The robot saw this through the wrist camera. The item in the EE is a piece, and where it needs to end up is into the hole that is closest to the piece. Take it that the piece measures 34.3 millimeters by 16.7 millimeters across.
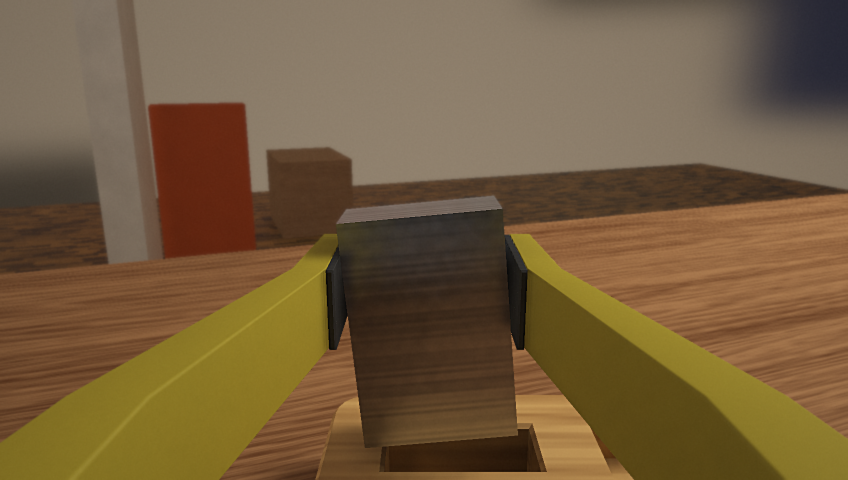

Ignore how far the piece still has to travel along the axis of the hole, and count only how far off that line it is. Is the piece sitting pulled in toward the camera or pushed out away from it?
Pushed out away from the camera, 0.7 mm.
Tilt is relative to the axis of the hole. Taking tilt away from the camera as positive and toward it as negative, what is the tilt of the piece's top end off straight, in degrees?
+1.8°
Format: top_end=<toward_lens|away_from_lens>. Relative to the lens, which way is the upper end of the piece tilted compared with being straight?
top_end=away_from_lens
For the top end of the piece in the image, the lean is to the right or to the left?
left
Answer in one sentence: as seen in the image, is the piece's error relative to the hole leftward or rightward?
Its error is leftward.
